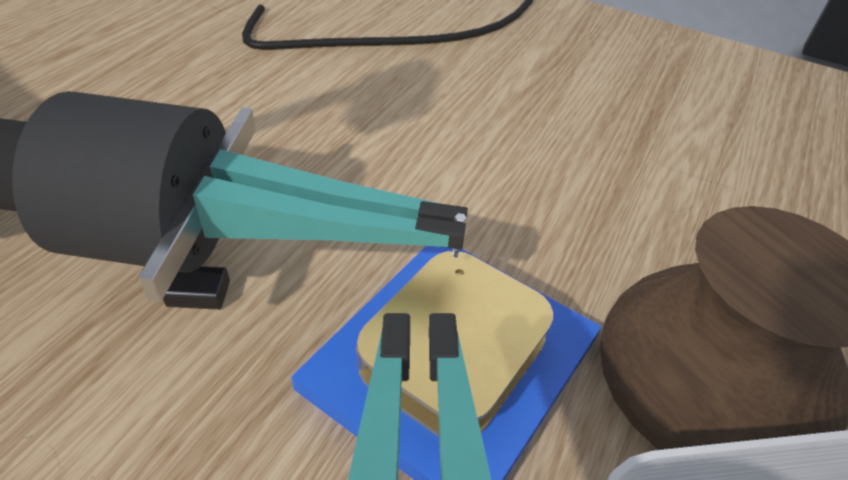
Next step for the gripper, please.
Shift the held bolt 3.2 mm right and 2.9 mm towards the camera. Then push it straight in.
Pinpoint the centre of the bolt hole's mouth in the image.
[459, 272]
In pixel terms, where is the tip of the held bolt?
[455, 255]
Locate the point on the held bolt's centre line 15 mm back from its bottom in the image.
[458, 233]
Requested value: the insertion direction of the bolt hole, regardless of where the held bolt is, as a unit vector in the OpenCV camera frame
[-0.05, 0.69, 0.72]
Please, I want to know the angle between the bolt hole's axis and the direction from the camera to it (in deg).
41
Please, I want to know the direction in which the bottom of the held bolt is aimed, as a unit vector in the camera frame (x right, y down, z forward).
[-0.05, 0.69, 0.72]
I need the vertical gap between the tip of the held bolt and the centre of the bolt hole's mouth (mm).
7.7
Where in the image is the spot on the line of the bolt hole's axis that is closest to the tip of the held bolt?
[461, 261]
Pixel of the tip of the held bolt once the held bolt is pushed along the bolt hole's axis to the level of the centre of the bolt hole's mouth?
[453, 266]
